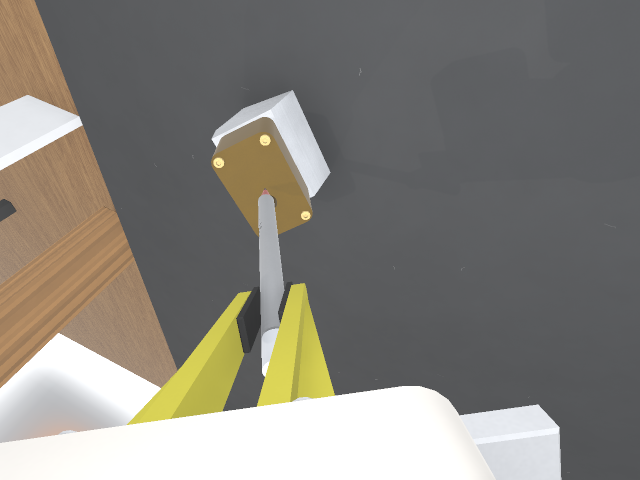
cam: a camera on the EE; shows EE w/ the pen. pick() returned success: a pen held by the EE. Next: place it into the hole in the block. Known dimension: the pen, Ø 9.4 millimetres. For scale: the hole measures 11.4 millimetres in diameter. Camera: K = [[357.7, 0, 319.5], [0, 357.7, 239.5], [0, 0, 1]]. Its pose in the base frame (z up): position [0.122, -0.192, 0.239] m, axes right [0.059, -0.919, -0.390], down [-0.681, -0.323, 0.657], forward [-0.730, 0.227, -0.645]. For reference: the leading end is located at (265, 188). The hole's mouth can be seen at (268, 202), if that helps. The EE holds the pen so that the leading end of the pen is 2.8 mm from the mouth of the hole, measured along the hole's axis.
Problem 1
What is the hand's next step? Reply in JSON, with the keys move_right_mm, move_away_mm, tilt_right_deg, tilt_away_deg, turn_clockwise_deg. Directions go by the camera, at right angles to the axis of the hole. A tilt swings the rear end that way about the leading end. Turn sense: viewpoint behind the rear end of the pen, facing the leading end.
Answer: {"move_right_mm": 2.7, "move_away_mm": 11.3, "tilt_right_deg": -3, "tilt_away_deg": 2, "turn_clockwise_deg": 0}
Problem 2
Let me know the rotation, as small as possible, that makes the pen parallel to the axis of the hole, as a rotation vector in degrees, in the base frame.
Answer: [-3, -2, 0]
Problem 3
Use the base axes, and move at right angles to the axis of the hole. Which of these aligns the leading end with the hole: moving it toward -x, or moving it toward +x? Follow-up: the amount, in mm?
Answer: -x, 11.1 mm
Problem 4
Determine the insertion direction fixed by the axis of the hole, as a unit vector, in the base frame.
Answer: [-0.26, 0.46, -0.85]
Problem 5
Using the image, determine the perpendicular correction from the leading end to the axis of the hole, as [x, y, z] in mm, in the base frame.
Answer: [-11.1, -2.9, 1.8]
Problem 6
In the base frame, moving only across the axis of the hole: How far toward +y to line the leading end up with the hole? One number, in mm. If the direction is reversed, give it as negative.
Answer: -2.9
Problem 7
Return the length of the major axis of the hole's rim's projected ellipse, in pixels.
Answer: 17 px
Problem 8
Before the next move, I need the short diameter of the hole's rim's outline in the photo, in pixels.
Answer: 15 px
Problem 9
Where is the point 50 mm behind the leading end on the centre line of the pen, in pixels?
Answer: (267, 224)
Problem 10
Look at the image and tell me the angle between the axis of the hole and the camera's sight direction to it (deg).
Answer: 26 degrees
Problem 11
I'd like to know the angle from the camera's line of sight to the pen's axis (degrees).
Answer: 22 degrees
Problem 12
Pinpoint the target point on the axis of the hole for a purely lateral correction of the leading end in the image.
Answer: (268, 204)
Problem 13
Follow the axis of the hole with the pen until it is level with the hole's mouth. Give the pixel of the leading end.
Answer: (265, 187)
